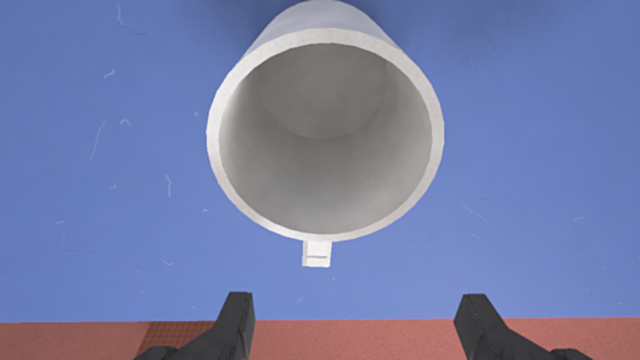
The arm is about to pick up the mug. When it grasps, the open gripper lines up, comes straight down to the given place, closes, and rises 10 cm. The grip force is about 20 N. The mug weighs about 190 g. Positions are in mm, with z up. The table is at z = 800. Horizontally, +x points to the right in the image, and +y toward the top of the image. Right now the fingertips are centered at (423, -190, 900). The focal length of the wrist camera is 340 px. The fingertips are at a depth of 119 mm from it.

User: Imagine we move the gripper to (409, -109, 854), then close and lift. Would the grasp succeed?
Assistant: No.

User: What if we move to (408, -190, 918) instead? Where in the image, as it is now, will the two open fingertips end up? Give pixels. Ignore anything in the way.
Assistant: (195, 357) and (429, 358)

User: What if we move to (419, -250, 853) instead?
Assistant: (272, 304) and (399, 305)
